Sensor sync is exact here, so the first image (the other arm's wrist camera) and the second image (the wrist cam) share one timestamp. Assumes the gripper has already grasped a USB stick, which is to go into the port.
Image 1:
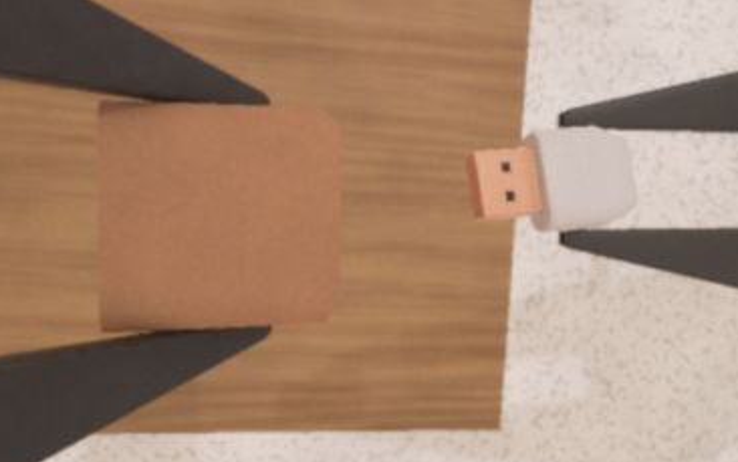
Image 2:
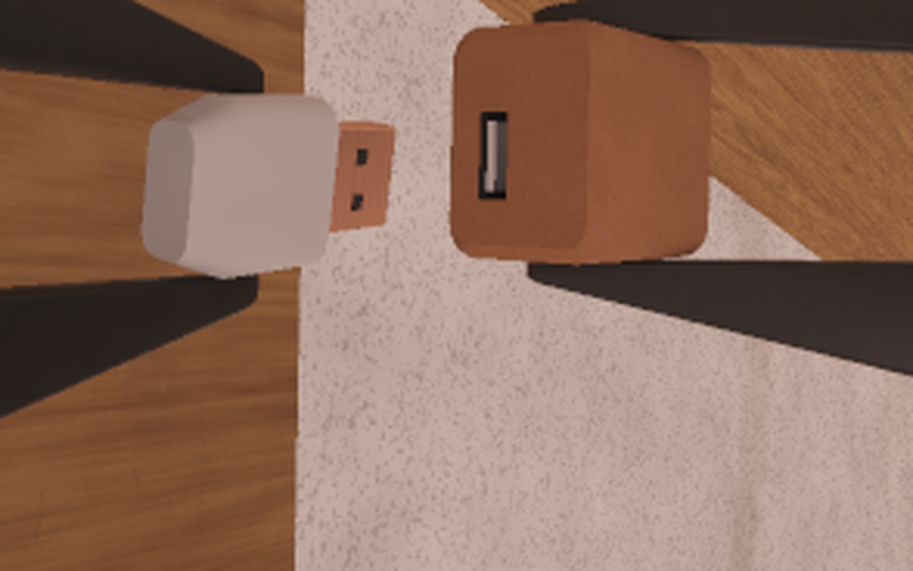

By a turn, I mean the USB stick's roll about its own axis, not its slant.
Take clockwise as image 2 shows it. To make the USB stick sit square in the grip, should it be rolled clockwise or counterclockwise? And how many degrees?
counterclockwise, 11 deg
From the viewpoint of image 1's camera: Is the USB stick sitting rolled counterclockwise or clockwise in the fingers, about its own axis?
counterclockwise
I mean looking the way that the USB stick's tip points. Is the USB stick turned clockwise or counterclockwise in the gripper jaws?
clockwise
